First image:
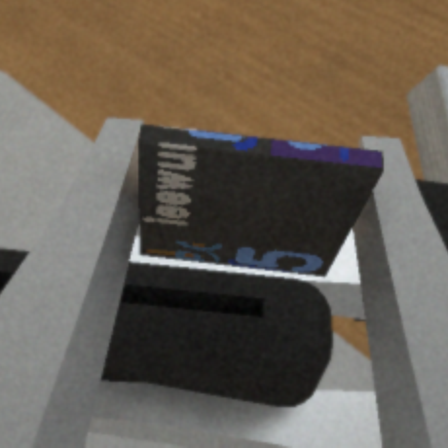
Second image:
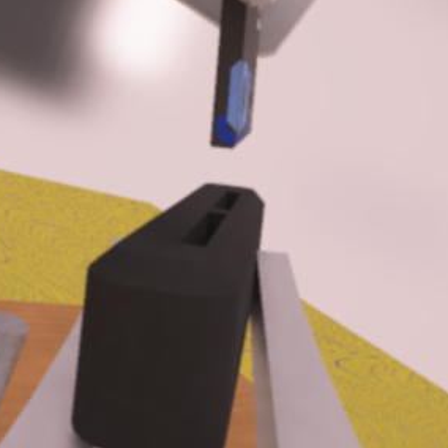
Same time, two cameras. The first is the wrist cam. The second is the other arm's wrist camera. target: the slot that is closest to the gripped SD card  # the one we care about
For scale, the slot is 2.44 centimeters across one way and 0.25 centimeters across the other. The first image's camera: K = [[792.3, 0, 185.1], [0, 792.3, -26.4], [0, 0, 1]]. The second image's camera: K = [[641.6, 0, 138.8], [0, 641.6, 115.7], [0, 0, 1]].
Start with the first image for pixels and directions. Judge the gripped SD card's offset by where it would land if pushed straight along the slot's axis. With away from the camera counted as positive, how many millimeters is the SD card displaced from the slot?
2.1 mm
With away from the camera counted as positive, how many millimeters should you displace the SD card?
-2.1 mm
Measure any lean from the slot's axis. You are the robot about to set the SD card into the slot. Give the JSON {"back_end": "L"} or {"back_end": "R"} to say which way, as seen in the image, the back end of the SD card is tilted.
{"back_end": "R"}
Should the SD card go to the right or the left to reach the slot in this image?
The left
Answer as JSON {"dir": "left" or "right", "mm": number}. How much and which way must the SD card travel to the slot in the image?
{"dir": "left", "mm": 7.3}
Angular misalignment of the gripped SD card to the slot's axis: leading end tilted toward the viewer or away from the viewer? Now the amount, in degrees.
Away, 1°
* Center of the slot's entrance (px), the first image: (175, 298)
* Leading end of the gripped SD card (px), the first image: (232, 258)
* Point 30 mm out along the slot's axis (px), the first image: (172, 208)
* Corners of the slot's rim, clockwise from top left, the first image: (90, 280), (264, 298), (264, 317), (86, 298)
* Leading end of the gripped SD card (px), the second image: (233, 139)
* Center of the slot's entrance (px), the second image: (207, 226)
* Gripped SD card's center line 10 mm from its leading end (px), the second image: (242, 40)
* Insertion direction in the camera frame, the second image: [-0.11, 0.99, 0.00]
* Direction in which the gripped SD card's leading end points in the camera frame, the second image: [-0.08, 1.00, 0.05]
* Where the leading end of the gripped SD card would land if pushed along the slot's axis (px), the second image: (222, 240)
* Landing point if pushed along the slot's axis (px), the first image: (229, 285)
